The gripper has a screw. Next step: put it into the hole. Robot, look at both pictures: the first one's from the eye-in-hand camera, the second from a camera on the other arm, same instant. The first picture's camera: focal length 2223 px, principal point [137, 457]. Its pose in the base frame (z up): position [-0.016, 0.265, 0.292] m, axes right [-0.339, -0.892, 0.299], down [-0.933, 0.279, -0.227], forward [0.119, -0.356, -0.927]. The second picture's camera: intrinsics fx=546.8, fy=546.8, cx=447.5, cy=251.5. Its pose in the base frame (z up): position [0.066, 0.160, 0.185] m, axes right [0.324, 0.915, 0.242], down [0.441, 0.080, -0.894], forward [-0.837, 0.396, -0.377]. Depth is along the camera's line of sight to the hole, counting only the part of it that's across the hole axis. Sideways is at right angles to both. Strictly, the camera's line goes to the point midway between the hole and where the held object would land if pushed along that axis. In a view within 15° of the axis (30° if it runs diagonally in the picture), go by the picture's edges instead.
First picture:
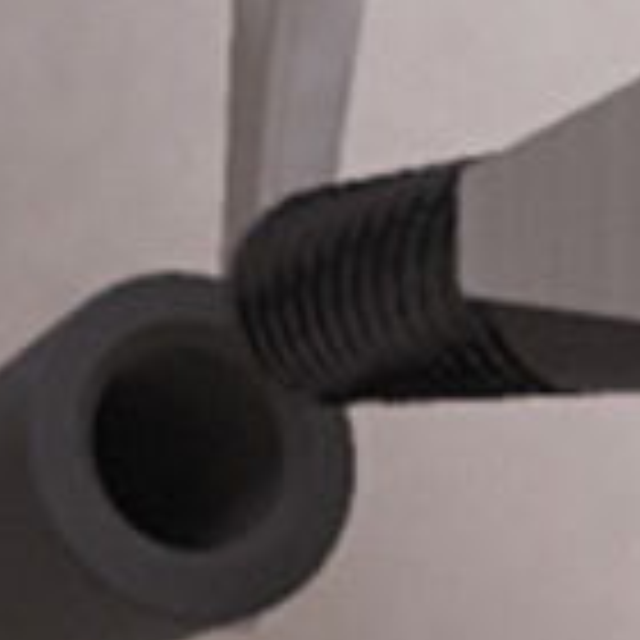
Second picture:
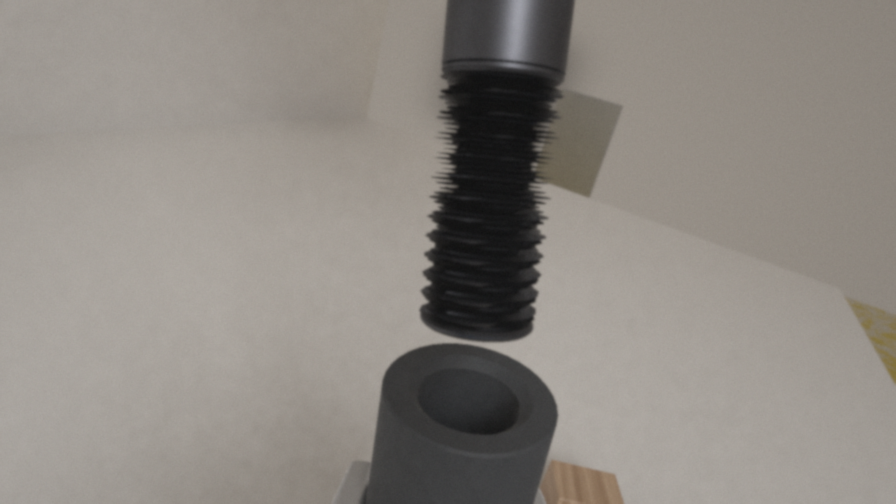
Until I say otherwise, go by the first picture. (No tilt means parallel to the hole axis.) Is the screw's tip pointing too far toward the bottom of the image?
No

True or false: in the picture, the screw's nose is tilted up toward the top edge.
True
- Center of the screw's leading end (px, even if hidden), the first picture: [316, 298]
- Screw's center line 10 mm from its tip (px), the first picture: [389, 289]
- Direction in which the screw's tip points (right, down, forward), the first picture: [-0.43, 0.00, 0.90]
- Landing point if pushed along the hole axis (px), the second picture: [456, 419]
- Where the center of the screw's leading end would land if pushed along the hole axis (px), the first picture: [223, 355]

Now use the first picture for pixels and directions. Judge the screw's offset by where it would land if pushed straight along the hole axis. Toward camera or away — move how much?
5.9 mm toward the camera.

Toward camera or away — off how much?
5.9 mm away from the camera.
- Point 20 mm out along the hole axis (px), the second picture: [494, 278]
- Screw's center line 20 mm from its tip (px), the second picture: [491, 175]
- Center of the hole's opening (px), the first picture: [197, 443]
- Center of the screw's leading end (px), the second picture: [476, 324]

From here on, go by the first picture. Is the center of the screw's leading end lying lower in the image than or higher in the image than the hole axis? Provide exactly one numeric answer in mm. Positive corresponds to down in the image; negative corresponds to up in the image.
-4.9

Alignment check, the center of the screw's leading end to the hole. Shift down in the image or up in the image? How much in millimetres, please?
4.9 mm down
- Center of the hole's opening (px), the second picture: [470, 390]

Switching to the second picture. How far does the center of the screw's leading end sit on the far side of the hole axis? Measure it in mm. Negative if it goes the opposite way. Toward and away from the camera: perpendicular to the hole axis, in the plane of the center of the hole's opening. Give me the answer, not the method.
-7.6

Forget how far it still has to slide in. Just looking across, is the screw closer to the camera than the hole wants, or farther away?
closer

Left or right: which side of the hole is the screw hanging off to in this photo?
left
